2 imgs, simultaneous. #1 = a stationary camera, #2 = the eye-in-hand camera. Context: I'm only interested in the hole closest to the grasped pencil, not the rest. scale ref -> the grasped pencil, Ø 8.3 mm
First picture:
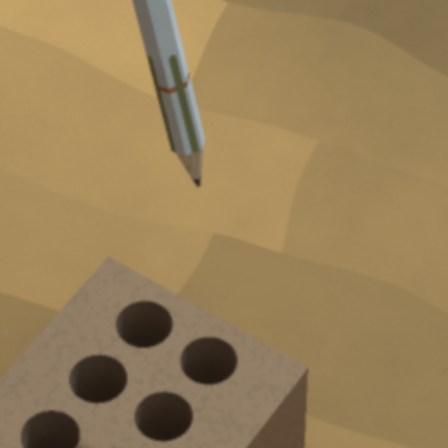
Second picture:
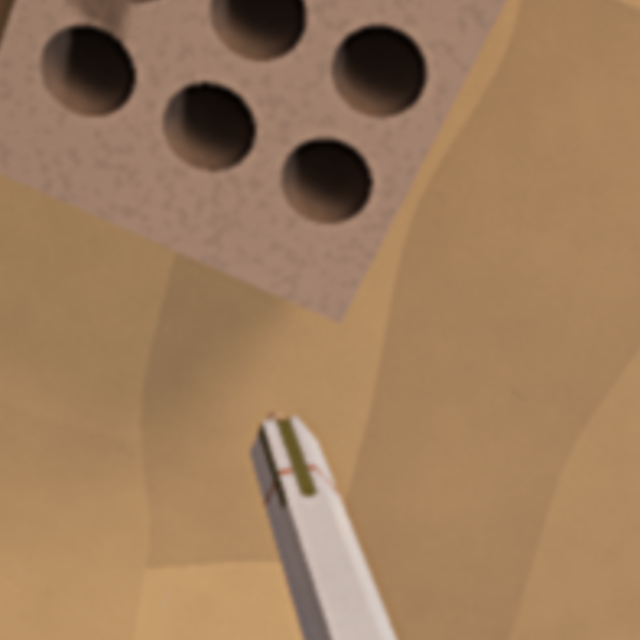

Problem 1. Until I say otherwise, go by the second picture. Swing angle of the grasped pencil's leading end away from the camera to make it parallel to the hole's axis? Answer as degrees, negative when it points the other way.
-15
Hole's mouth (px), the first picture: x=208, y=360
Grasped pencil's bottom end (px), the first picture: x=198, y=186
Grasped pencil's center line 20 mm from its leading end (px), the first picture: x=180, y=114
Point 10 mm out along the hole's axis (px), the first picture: x=208, y=339
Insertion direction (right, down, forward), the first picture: [-0.08, 0.51, 0.86]
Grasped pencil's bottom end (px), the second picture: x=272, y=415
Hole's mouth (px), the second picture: x=326, y=181
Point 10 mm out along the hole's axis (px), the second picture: x=321, y=207
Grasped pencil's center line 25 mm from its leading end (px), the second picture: x=296, y=486
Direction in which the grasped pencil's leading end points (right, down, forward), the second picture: [-0.20, -0.39, 0.90]
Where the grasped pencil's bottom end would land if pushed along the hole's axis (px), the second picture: x=323, y=176
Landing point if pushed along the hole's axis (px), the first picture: x=205, y=362
